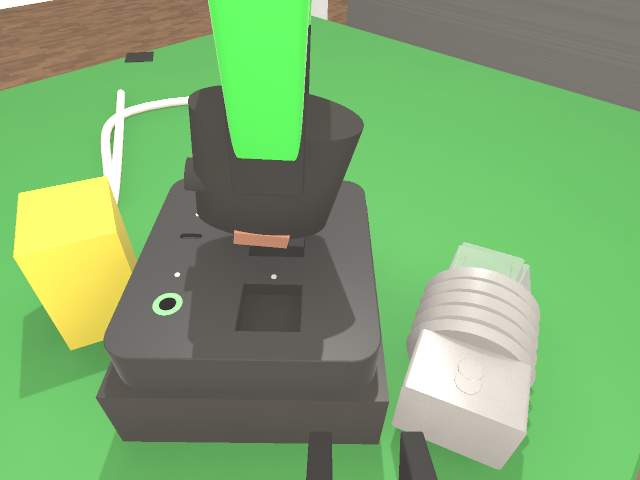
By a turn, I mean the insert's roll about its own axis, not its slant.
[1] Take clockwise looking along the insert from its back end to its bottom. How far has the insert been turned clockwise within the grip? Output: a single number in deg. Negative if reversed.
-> -5

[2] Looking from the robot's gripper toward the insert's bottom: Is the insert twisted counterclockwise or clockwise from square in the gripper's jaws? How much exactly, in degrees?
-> counterclockwise, 5°

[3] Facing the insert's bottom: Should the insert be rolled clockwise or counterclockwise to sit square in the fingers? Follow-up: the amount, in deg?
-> counterclockwise, 5°

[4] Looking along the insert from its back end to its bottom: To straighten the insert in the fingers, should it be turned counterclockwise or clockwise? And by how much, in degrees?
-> clockwise, 5°
